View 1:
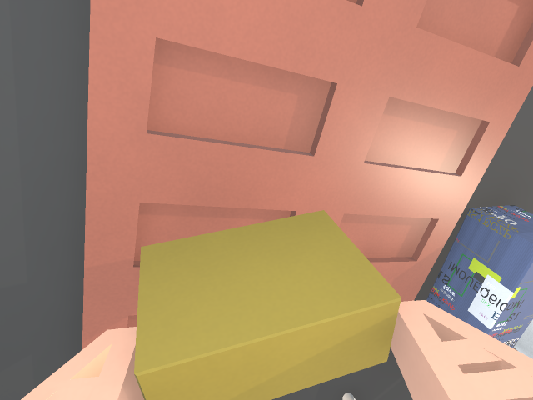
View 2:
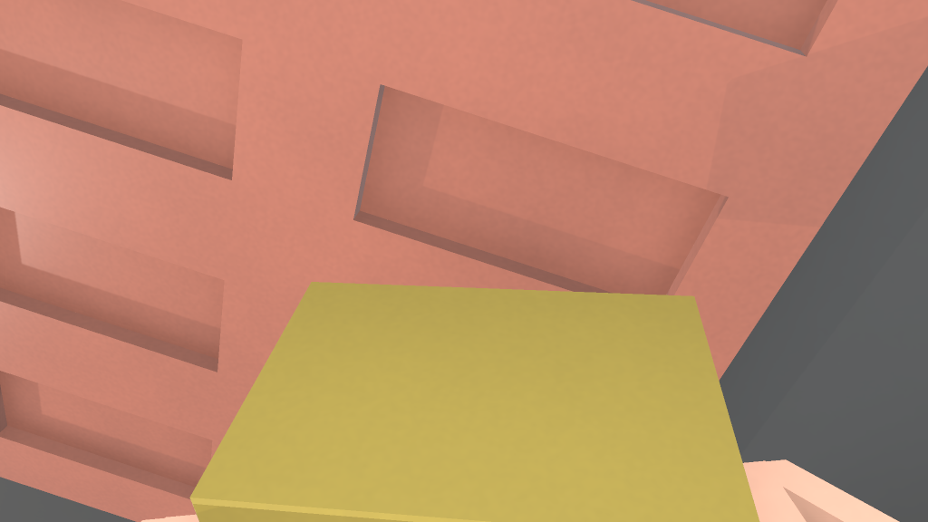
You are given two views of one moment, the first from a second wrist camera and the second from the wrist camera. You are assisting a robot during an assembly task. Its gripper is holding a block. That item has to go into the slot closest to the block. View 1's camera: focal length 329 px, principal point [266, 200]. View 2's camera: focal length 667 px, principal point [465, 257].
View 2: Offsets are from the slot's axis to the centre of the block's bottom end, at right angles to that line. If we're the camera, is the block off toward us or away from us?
away from us
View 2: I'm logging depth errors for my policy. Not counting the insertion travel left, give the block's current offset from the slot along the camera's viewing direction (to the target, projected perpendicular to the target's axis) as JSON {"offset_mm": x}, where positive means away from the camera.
{"offset_mm": 7.4}
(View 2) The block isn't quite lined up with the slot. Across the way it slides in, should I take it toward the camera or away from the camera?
toward
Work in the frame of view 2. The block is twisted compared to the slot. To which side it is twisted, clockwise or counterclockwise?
Counterclockwise
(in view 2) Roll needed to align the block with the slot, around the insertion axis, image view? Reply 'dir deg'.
cw 17
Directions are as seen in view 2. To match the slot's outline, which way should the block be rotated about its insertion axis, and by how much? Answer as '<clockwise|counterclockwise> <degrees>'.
clockwise 17
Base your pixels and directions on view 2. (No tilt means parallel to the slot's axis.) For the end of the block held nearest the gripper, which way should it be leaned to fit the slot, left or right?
left
